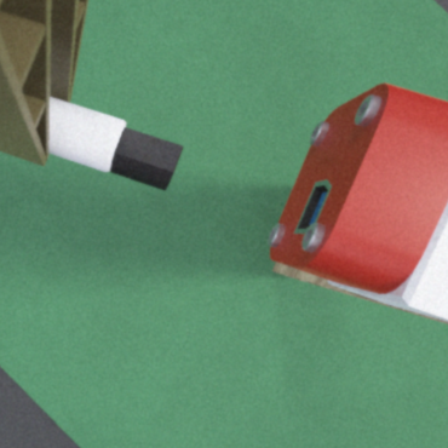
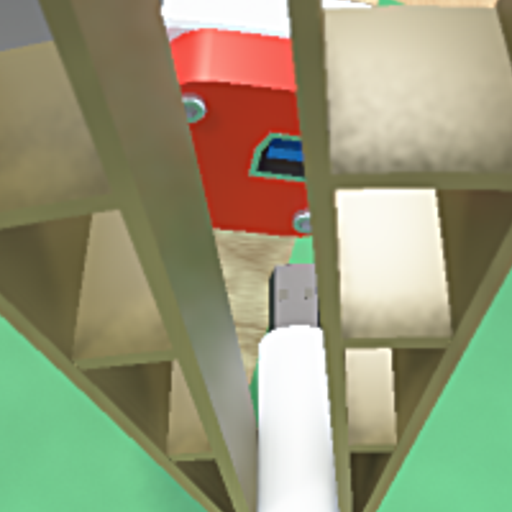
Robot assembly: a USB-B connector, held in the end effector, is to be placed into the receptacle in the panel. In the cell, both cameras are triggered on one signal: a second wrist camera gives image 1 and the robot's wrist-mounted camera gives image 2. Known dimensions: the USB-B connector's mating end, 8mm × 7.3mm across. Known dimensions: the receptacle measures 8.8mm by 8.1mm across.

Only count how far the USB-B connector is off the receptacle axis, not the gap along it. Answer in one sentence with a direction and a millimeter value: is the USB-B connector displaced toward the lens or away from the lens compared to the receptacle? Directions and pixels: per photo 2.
It is displaced 1 mm toward the lens.
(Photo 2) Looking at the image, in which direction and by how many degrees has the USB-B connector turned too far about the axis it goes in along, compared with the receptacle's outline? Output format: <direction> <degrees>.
counterclockwise 16.3
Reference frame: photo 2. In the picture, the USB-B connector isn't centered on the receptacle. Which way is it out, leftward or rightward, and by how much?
Rightward, 1 mm
